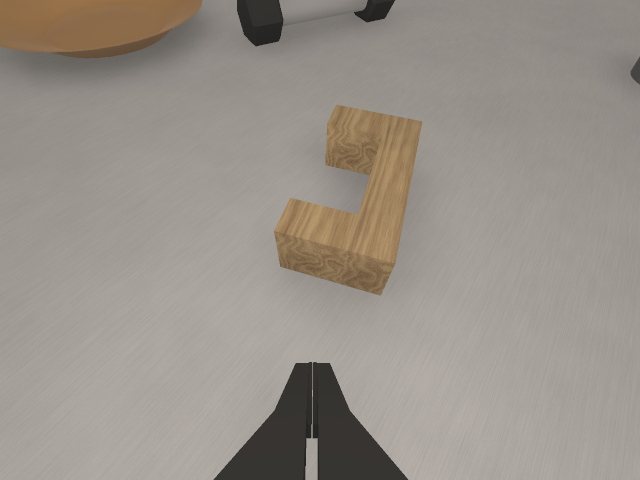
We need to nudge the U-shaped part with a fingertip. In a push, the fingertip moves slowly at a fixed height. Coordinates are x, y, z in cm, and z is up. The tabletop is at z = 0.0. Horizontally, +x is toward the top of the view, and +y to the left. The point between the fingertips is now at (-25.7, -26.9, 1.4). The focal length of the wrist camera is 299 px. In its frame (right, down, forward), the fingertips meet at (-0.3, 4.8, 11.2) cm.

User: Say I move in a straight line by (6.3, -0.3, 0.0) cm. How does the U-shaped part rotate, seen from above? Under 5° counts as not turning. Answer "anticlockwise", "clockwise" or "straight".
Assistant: clockwise

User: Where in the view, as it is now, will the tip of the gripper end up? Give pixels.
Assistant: (319, 232)

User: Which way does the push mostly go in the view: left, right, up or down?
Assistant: up

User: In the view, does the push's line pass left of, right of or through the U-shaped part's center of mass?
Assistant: Left of it

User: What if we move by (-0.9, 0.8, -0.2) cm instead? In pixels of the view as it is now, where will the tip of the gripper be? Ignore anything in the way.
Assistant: (289, 394)
